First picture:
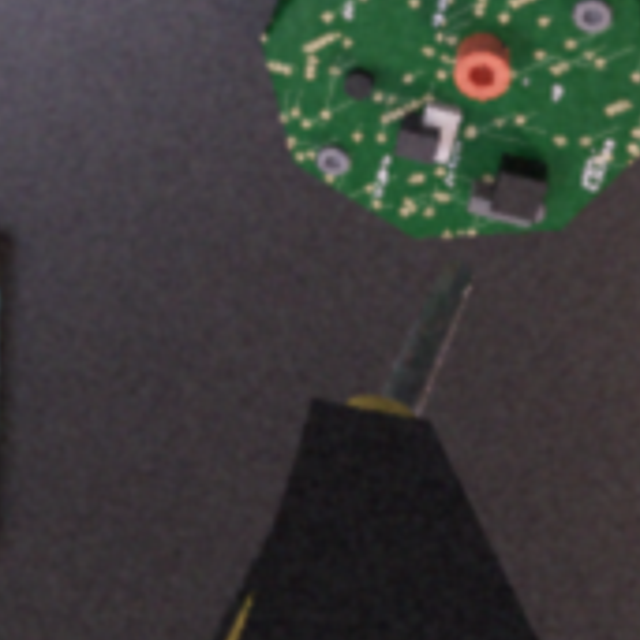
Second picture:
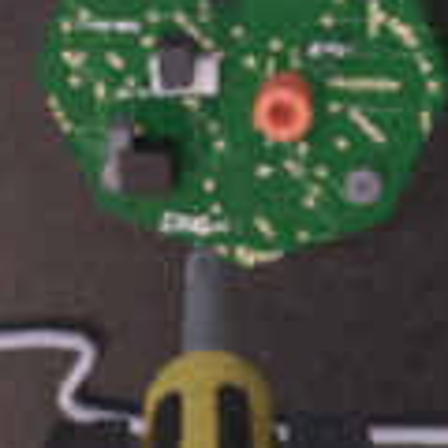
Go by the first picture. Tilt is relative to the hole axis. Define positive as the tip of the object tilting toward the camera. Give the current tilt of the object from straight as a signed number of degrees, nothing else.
-11

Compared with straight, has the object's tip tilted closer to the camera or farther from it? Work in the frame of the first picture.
Farther from the camera.

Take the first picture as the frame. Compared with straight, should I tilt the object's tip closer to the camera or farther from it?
Closer to the camera.

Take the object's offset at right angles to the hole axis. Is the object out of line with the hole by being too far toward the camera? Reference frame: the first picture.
No

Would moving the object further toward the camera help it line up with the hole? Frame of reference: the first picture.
Yes

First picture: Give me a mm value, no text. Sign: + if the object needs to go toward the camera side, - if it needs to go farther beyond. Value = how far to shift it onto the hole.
5.8

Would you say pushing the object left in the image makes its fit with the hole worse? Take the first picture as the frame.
Yes

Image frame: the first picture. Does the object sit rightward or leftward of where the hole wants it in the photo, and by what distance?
Leftward, 1.1 mm

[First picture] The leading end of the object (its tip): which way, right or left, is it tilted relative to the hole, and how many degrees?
Right, 10°
